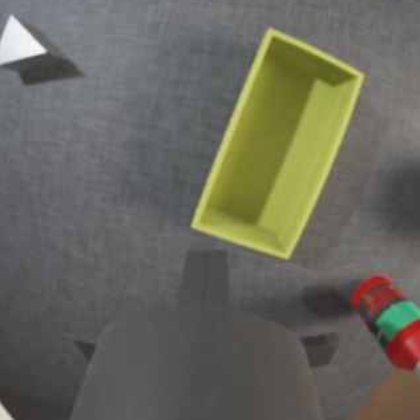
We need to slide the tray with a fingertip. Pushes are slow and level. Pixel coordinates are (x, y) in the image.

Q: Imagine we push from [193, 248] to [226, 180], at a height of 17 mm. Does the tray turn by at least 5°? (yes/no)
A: yes
